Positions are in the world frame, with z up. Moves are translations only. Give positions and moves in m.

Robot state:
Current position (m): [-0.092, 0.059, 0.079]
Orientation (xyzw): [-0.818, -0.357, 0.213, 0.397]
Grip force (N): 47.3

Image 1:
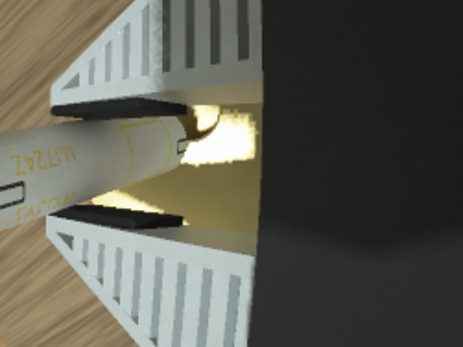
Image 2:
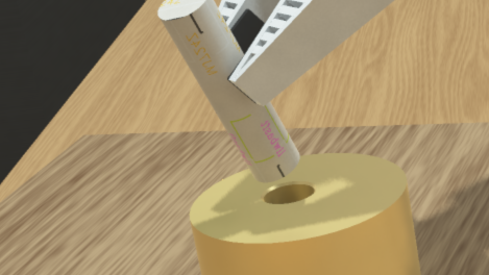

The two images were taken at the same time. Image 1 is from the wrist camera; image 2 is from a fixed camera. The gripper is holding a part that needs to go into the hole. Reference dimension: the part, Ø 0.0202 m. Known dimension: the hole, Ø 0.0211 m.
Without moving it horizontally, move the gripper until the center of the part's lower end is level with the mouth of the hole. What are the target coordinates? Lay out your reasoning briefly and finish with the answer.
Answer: Now at [-0.092, 0.059, 0.079]
Move by [0.000, 0.000, -0.018]
x: -0.092 + 0.000 = -0.092
y: 0.059 + 0.000 = 0.059
z: 0.079 - 0.018 = 0.061
Answer: [-0.092, 0.059, 0.061]

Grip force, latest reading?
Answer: 47.3 N

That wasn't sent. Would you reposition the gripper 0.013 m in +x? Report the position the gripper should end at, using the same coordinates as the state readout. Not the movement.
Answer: [-0.079, 0.059, 0.079]
